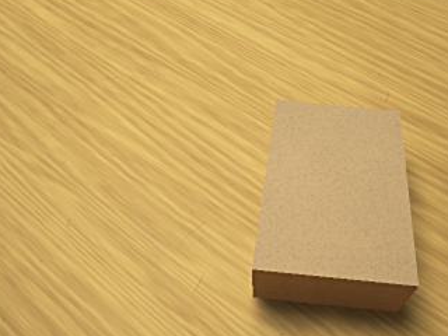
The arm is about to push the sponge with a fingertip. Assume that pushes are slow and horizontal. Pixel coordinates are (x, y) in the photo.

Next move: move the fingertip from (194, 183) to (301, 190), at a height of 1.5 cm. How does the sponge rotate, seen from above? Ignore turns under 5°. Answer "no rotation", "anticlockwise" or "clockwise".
no rotation
